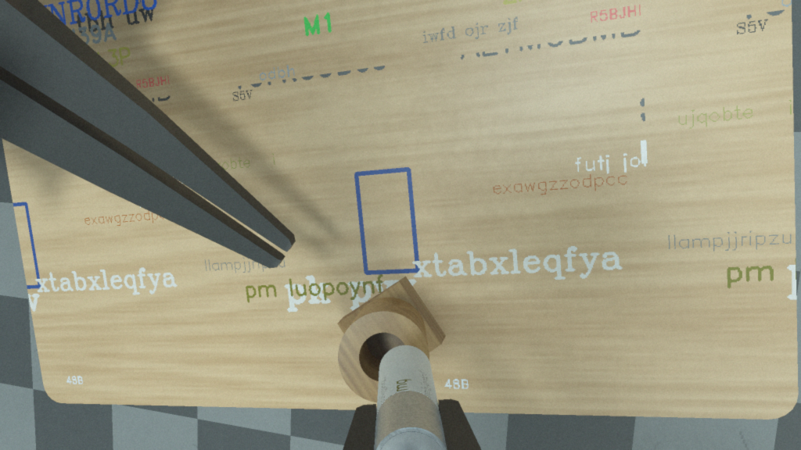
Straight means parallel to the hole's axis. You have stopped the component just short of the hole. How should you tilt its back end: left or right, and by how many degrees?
Left, 2°
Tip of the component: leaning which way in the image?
Left
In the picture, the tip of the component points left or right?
left
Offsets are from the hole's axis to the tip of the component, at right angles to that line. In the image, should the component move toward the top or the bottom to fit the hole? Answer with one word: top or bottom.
bottom
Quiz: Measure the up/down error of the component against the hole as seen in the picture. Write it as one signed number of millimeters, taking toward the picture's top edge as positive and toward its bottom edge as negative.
+2 mm
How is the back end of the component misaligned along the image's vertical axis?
Tilted down
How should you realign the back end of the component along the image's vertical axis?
Tilt it up
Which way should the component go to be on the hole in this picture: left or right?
left
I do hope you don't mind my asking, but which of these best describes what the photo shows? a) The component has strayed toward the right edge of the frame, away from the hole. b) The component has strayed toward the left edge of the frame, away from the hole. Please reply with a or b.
a
